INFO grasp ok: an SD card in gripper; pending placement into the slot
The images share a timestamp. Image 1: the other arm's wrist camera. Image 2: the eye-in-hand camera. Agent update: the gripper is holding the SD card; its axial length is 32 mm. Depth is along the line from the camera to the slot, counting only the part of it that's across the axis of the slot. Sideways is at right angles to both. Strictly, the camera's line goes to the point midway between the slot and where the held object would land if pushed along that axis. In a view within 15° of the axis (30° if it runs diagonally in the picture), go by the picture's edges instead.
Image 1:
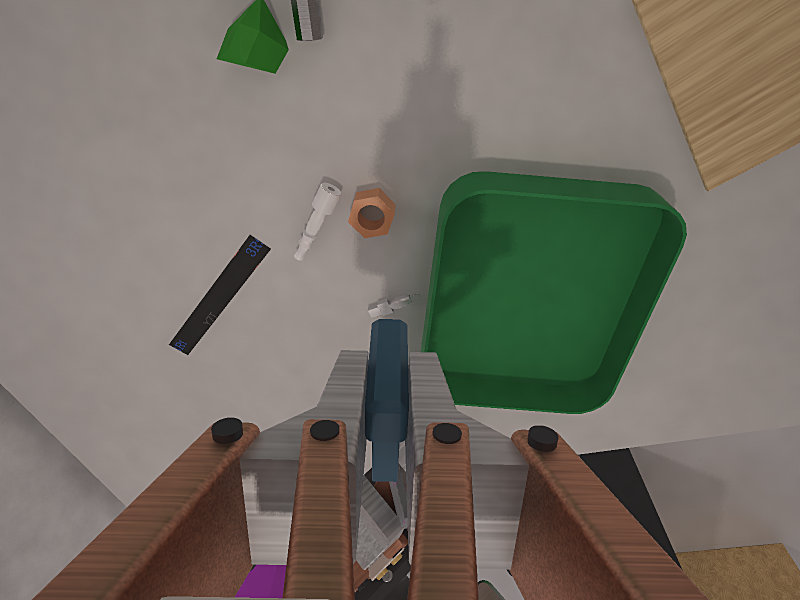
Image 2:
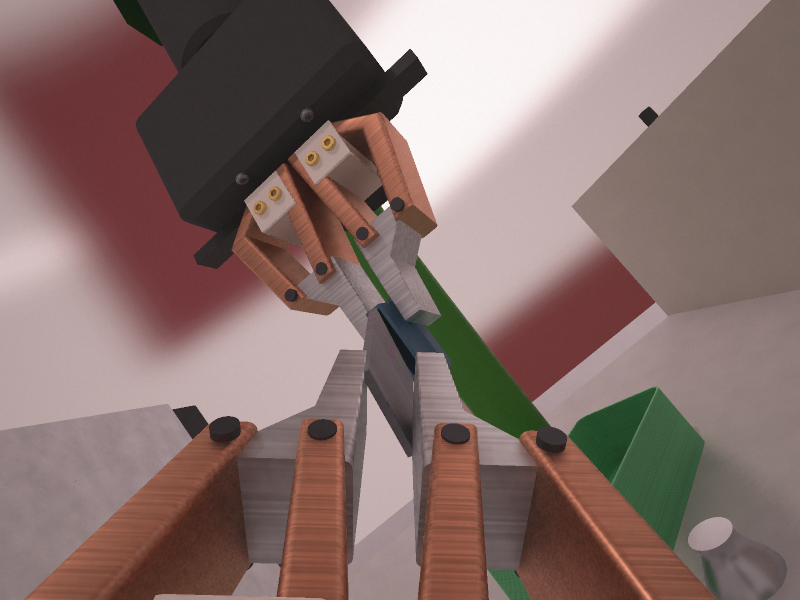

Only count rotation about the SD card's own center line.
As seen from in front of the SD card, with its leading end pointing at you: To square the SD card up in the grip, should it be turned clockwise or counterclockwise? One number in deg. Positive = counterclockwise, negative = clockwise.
+27
